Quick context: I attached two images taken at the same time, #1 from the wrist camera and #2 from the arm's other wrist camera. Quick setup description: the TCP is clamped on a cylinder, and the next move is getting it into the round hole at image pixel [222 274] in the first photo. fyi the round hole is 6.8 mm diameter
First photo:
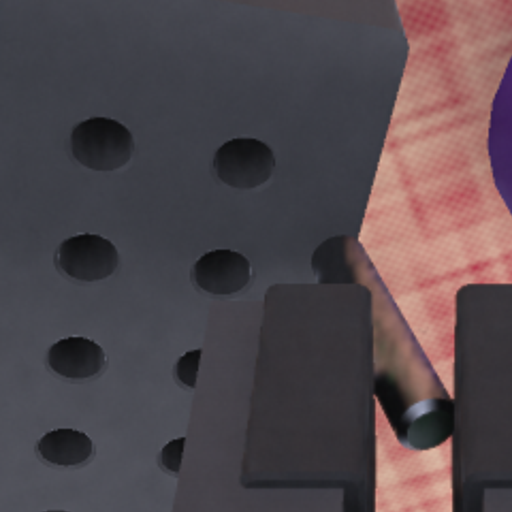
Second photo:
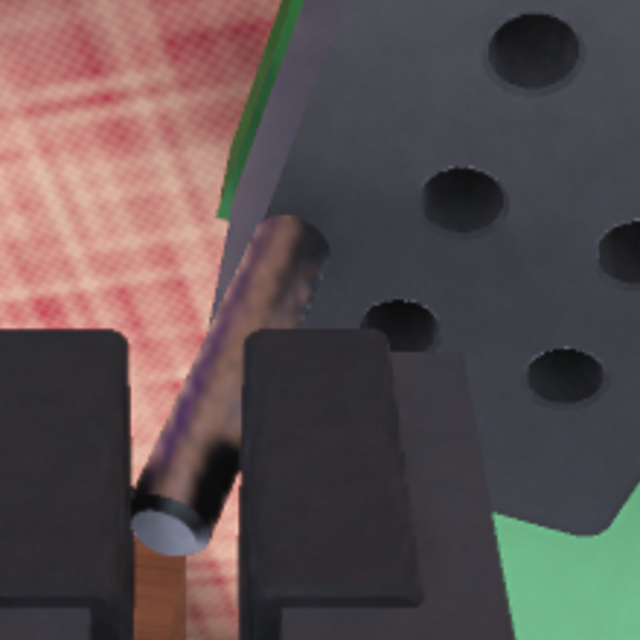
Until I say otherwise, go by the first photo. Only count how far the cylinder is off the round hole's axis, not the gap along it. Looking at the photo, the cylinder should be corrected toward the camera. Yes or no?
No
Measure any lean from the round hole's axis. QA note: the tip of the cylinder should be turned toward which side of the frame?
Right
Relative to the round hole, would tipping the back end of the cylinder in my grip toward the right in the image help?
No
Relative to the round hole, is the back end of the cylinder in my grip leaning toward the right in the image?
Yes
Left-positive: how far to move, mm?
13.4 mm
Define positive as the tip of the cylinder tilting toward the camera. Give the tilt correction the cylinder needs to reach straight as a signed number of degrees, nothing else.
3.1
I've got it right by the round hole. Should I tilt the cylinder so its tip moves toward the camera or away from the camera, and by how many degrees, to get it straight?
Tip toward the camera, 3.1°
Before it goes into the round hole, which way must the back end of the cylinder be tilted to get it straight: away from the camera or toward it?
The back end must be tilted 3.1° away from the camera.
